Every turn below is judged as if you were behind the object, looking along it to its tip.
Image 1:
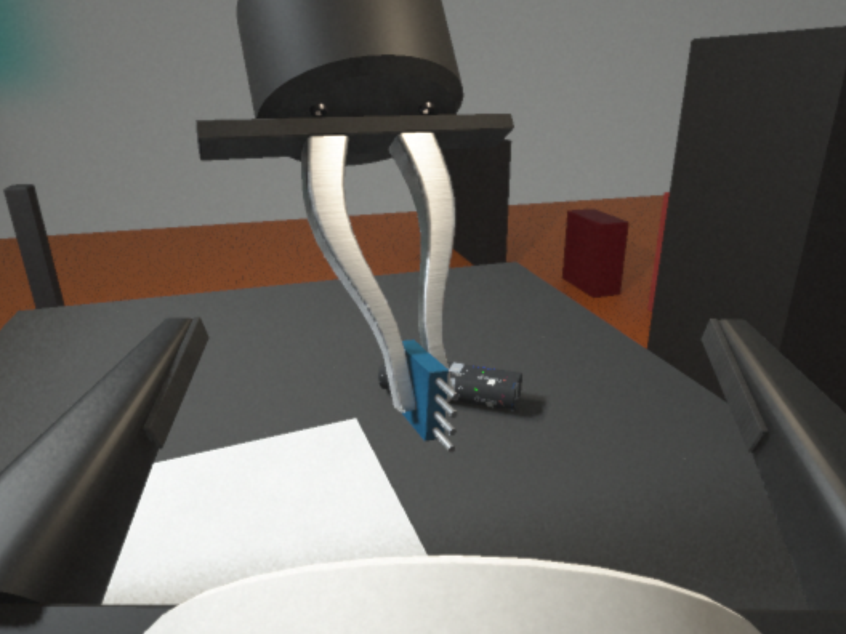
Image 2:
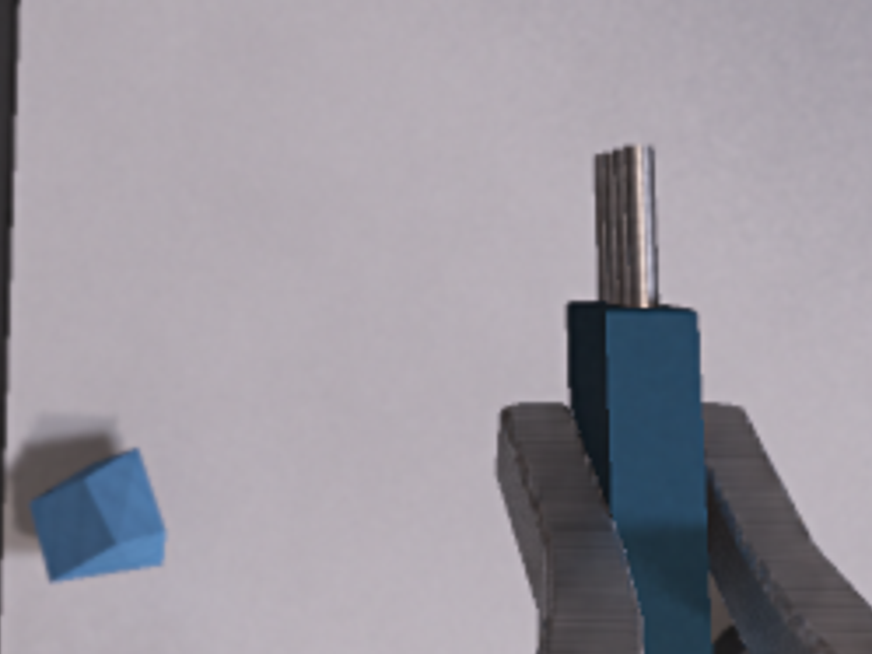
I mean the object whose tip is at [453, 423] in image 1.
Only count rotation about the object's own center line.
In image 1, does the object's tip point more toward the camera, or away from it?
Toward
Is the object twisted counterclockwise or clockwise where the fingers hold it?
Counterclockwise
